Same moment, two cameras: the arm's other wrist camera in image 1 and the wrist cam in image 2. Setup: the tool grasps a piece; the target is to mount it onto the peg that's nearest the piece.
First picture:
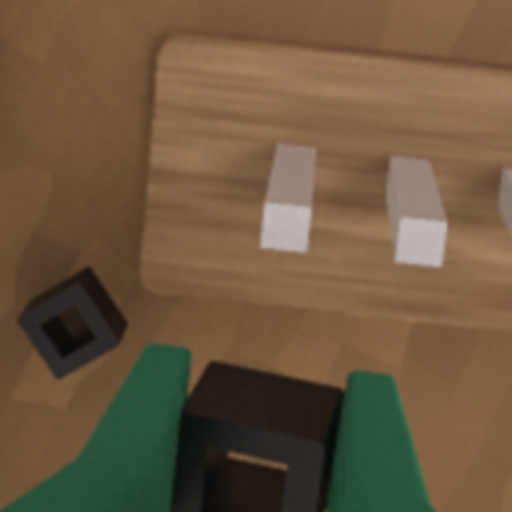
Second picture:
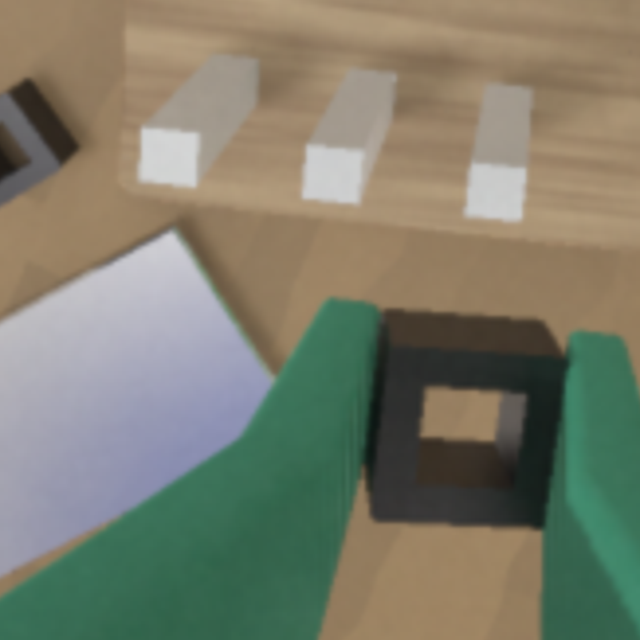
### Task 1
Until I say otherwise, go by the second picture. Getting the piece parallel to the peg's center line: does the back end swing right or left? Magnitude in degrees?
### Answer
10° left
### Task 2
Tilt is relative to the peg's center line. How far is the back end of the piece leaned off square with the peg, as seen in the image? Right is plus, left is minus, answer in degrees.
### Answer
10°
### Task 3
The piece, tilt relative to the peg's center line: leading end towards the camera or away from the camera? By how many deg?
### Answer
8° away
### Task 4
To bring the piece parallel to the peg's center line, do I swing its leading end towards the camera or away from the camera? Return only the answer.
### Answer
Towards
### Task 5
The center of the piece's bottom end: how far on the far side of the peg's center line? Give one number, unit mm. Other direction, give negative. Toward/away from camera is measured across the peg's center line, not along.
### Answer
-2.8
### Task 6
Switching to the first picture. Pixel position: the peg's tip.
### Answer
(285, 227)
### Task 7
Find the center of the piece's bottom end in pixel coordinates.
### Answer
(269, 432)
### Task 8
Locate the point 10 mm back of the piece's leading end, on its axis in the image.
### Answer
(243, 490)
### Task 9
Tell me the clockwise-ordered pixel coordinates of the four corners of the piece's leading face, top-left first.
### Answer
(208, 357), (346, 386), (328, 506), (196, 475)
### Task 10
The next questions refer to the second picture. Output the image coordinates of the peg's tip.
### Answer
(496, 192)
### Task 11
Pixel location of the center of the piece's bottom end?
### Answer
(454, 394)
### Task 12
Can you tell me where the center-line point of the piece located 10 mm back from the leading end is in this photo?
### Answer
(470, 439)
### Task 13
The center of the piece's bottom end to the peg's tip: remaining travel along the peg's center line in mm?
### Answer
60.6 mm
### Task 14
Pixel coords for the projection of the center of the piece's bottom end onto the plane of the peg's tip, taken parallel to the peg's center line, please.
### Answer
(488, 168)
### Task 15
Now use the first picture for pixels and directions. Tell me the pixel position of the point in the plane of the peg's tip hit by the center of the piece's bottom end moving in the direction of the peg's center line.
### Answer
(291, 247)
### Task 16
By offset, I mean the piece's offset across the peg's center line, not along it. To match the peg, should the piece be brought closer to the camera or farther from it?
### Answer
Closer
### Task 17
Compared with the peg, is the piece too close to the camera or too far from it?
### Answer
Too far
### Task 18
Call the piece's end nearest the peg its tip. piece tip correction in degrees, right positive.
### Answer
-10
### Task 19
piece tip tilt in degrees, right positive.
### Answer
10
